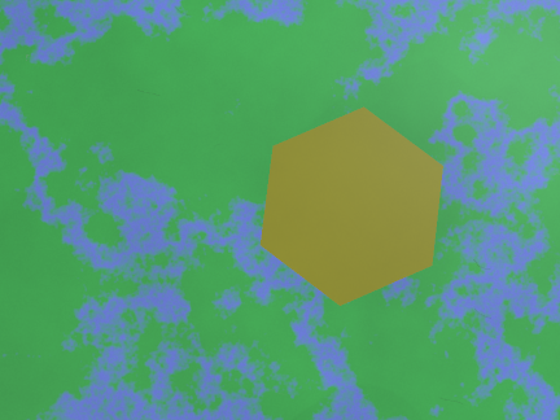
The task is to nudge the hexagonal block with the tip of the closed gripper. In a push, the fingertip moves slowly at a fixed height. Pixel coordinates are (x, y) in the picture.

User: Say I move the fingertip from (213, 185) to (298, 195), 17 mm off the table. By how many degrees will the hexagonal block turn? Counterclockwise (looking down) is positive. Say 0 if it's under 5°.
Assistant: 0
